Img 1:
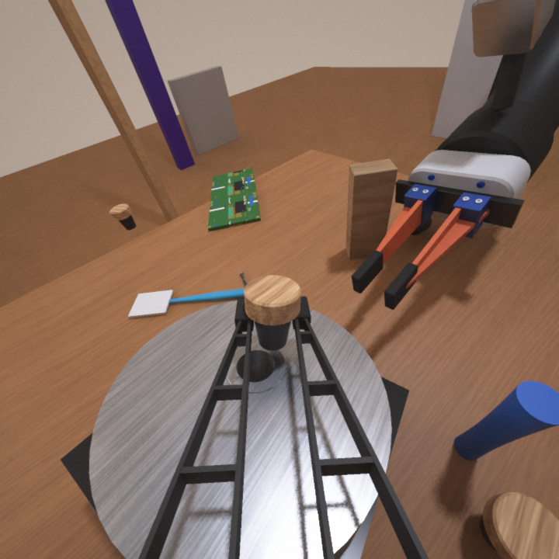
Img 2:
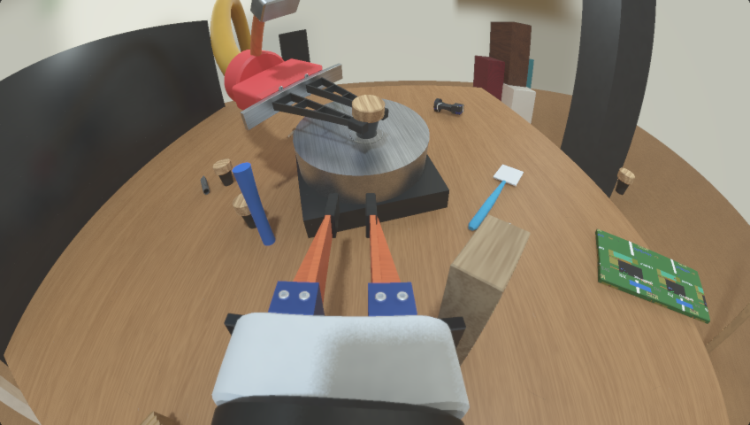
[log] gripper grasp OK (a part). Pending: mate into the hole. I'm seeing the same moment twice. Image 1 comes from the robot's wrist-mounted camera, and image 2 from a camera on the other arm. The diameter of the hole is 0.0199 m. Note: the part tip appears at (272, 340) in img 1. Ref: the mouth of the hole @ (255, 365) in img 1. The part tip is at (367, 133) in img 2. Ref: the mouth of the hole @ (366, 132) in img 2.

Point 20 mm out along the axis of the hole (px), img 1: (253, 338)
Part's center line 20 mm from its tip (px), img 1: (272, 309)
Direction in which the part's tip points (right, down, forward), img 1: [-0.01, 0.86, 0.51]
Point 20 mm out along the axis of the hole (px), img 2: (366, 114)
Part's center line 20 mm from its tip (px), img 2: (368, 114)
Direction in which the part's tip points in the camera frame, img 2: [-0.05, 0.56, 0.83]
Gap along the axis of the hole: 8.6 mm
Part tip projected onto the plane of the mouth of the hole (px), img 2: (367, 140)
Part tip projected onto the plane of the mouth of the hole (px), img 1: (273, 351)

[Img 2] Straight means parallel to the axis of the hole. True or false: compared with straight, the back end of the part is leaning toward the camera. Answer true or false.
true

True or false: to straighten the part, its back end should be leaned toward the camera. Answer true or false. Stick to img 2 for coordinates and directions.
false

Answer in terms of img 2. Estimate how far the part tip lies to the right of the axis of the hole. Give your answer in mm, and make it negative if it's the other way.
0.8

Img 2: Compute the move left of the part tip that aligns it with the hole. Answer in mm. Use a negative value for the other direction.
0.8

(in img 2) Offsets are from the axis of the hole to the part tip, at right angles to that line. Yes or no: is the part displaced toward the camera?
Yes

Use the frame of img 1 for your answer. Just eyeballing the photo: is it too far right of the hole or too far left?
It's too far right.

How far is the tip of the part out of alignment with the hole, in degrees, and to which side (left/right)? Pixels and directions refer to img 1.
2 degrees, left

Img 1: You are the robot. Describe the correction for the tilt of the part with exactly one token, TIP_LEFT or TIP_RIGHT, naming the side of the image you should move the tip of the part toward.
TIP_RIGHT
